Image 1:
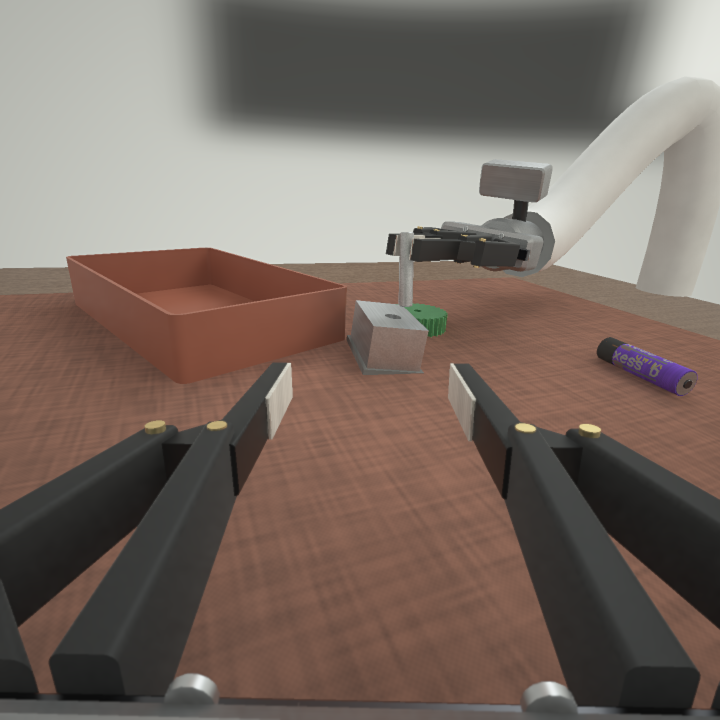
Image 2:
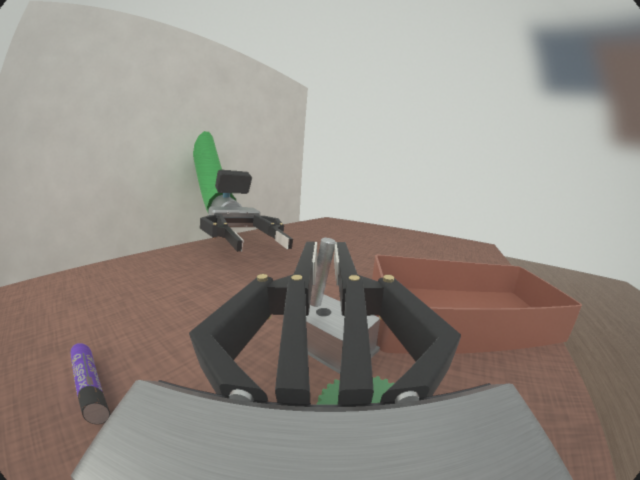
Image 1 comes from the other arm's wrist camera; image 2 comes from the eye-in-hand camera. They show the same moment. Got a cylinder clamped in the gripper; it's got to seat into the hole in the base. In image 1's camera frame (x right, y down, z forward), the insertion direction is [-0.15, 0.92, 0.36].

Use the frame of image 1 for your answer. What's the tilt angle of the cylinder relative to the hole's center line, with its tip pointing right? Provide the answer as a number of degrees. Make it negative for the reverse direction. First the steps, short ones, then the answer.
Tip at (405, 306)
30 mm back along its center line: (406, 262)
If it were straight, that would be at (413, 263)
The difference has a component of 7.5 px left
At about 1.48 px/mm, that's 7.5 / 1.48 = 5.1 mm
Its tail end leans asin(5.1 / 30) = 10° that way, so its tip points right
Answer: 10
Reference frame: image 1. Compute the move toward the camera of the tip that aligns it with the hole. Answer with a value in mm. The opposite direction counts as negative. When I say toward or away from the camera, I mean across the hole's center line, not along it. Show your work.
Image 1: tip at (405, 306), hole at (393, 316)
Image 2: tip at (314, 303), hole at (323, 312)
Let g be the gap along the axis, d the offset away from image 1's camera, and s the offset to the right in image 1
s ≈ 7.2 mm
In image 1 it looks 8.5 mm out along the axis: 0.97 g + 0.25 d = 8.5
In image 2 it looks 6.0 mm out along the axis: 0.83 g - 0.48 d - 0.28 s = 6.0
Solving: g = 9.0 mm, d = -1.1 mm
Answer: -1.1
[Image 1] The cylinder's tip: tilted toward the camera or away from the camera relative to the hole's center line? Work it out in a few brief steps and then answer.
If it were straight, the cylinder would be seen about 77° from end-on
It's seen about 83° from end-on
Its tail end leans 83 - 77 = 6° away from the camera, so its tip points toward the camera
Answer: Toward
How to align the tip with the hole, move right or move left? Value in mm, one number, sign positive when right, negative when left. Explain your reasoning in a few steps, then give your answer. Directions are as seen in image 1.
Tip at (405, 306), hole at (393, 316)
Gap along the axis ≈ 9.1 mm
Pushed straight in, it lands at (403, 318)
Its miss has a component of 10.2 px right
Scale that way ≈ 1.42 px/mm
Offset = 10.2 / 1.42 = 7.2 mm
Answer: -7.2
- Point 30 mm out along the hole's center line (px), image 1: (400, 274)
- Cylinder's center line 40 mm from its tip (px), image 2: (325, 253)
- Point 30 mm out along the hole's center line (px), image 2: (323, 276)
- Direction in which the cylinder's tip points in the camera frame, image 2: [-0.20, 0.93, 0.30]
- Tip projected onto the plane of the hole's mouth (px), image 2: (314, 314)
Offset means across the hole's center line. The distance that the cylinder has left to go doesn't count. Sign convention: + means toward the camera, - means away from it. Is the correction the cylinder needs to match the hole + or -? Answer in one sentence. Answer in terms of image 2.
The correction is -.
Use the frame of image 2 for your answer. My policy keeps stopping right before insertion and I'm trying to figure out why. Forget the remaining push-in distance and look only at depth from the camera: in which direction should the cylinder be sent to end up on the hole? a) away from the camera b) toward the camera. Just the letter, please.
a
